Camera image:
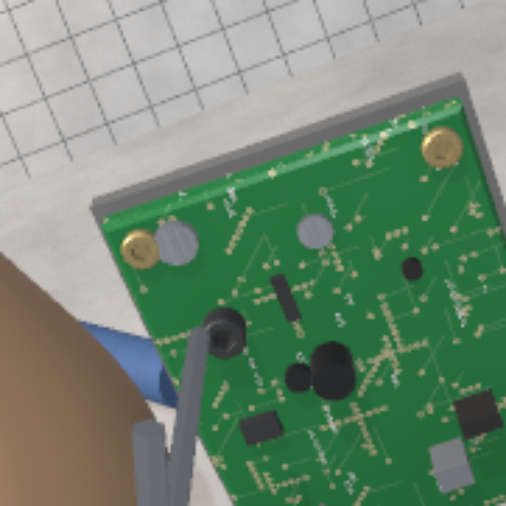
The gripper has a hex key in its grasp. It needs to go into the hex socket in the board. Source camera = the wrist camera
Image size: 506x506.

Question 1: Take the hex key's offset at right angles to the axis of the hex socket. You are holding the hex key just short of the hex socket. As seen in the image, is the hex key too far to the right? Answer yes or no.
No
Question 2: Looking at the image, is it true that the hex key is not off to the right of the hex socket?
Yes
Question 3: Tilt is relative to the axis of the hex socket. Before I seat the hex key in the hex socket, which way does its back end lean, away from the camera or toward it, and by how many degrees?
Toward the camera, by 3 degrees.
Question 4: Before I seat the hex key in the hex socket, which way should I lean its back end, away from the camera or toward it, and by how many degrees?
Away from the camera, by 3 degrees.
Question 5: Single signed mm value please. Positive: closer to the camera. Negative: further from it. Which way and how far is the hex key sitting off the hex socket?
10.6
